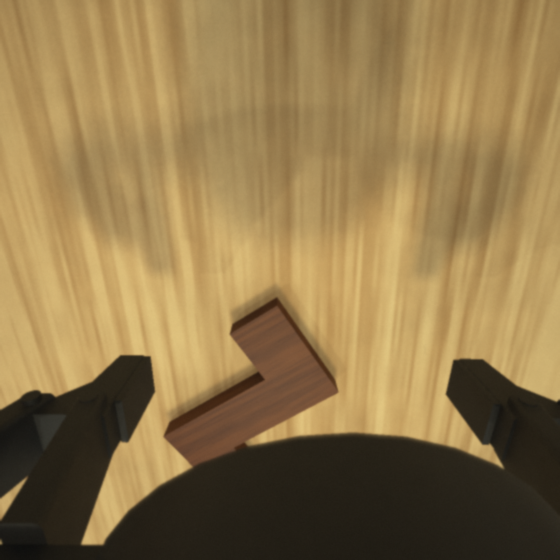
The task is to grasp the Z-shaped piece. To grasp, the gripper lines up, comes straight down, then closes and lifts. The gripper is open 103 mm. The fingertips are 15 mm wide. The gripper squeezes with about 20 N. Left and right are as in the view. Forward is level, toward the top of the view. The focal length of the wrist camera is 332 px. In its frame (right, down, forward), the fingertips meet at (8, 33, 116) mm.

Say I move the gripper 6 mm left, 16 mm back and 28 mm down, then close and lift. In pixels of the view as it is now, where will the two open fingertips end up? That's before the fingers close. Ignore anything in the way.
(167, 367) and (399, 369)

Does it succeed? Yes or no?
No

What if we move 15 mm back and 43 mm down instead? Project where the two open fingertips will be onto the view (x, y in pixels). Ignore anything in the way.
(188, 347) and (400, 349)
